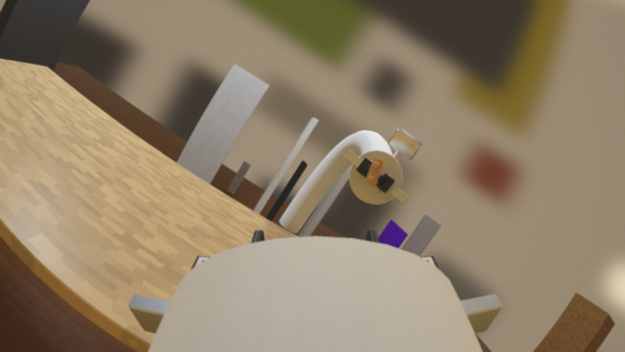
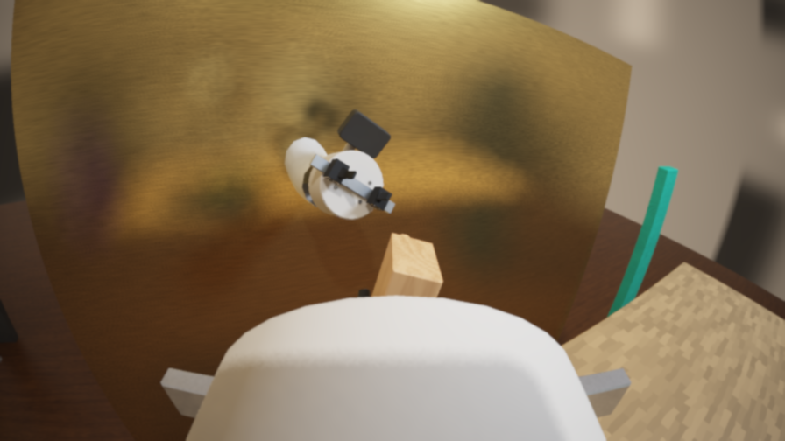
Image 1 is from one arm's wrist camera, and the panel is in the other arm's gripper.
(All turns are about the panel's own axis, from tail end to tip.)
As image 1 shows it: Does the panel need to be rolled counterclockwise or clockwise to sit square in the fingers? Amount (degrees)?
Clockwise, 17°
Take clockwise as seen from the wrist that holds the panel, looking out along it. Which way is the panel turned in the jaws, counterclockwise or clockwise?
Clockwise
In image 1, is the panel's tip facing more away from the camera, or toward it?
Toward
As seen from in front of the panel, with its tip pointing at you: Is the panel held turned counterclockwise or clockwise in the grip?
Counterclockwise
